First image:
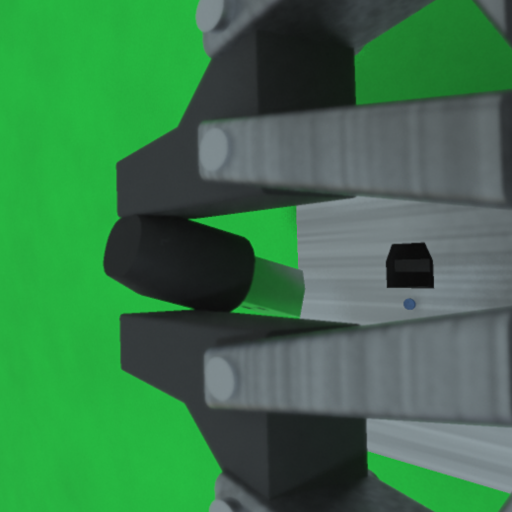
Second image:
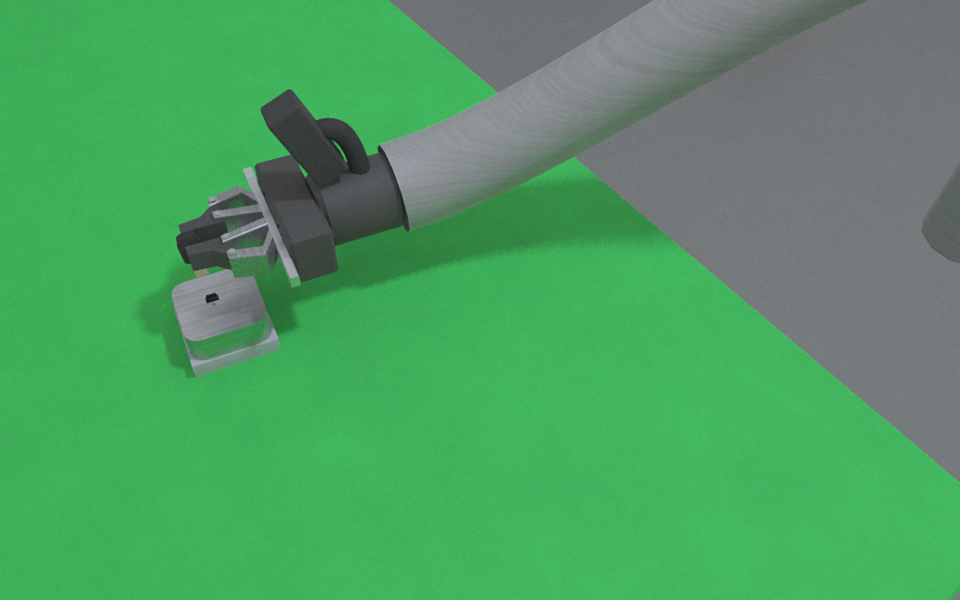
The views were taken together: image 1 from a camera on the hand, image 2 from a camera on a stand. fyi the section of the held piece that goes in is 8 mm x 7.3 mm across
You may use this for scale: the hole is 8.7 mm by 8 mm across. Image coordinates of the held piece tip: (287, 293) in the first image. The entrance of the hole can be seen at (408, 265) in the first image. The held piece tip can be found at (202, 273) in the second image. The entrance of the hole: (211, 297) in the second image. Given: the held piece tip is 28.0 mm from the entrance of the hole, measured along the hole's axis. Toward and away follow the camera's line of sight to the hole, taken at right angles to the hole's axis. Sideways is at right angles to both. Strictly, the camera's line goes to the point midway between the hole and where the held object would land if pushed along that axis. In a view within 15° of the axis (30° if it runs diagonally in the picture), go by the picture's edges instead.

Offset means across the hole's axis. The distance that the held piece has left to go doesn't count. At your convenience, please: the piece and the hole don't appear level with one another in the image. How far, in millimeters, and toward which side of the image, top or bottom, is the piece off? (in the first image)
Toward the bottom, 3.9 mm

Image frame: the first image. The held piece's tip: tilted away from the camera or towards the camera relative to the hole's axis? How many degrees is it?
Towards, 6°

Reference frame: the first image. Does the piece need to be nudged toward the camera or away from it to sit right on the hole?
Toward it

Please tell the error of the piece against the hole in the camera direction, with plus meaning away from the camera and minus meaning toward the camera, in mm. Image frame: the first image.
+1.2 mm

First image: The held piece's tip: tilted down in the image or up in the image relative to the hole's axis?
Down
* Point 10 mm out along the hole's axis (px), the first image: (370, 266)
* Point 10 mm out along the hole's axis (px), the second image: (208, 287)
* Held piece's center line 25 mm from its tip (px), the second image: (187, 241)
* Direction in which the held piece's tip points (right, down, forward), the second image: [0.20, 0.80, 0.57]
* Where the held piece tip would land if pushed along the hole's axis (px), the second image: (211, 302)
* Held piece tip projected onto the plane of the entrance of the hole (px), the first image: (403, 287)

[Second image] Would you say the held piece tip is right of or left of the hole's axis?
Left

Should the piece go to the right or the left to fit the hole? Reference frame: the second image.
It should go to the right.
